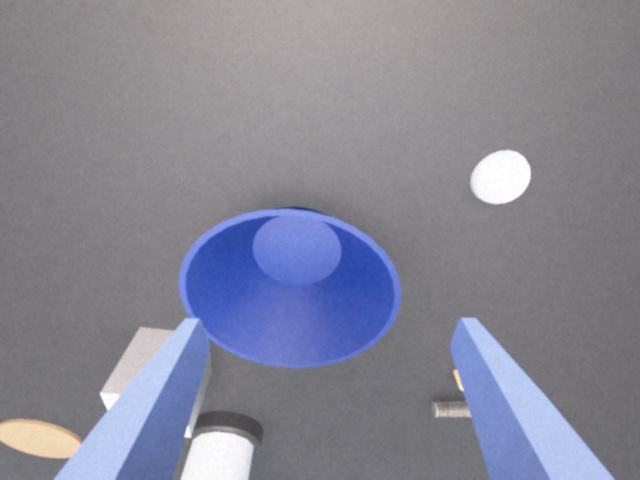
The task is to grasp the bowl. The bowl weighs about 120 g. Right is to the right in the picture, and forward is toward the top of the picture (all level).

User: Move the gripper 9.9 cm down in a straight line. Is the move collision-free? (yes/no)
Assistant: no
